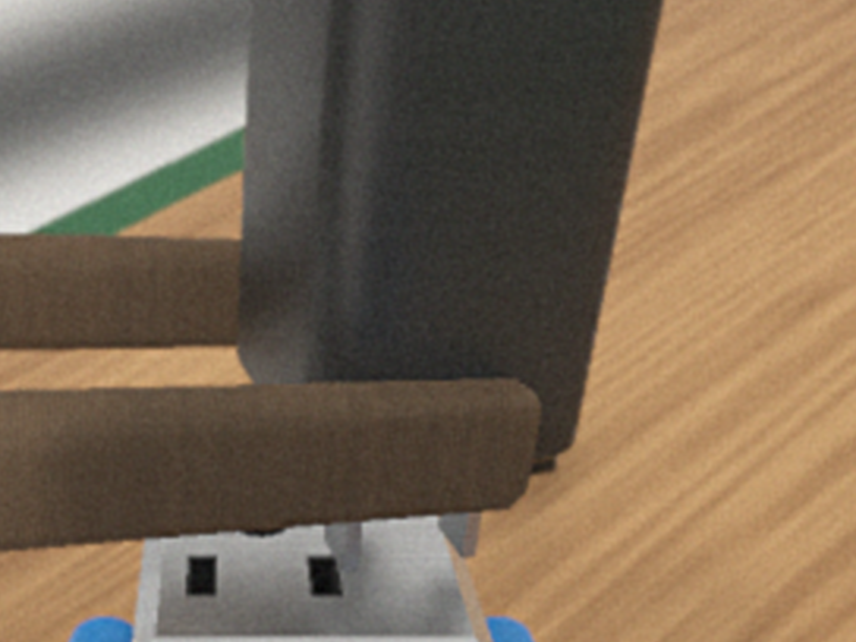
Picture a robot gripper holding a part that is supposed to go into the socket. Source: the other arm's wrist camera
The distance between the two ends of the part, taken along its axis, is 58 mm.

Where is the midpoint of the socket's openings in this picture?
(261, 549)

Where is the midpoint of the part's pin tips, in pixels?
(380, 525)

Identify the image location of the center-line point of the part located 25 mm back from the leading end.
(405, 303)

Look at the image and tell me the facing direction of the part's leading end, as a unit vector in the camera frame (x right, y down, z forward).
[-0.03, 0.86, 0.52]

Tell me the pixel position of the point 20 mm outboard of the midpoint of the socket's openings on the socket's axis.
(264, 377)

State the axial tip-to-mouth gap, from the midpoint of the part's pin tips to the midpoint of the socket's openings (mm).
3

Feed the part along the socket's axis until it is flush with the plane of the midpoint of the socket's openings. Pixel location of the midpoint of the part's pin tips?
(379, 548)

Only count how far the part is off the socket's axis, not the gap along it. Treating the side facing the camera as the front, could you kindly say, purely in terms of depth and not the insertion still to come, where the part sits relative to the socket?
Behind it

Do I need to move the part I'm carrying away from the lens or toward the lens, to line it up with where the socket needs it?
I need to move it toward the lens.

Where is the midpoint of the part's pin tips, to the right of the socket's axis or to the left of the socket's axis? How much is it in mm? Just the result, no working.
13 mm right

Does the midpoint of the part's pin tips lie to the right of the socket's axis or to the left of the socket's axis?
right

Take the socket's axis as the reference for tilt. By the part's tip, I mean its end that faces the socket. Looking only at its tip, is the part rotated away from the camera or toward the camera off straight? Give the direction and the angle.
Away from the camera, 2°

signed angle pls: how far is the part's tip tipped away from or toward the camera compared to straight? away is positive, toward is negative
+2°

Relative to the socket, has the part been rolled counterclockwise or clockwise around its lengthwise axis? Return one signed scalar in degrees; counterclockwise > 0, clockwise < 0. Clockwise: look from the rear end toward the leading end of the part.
14

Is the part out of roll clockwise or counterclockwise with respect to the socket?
counterclockwise

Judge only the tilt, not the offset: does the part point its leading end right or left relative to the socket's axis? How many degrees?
2° left

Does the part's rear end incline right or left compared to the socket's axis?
right
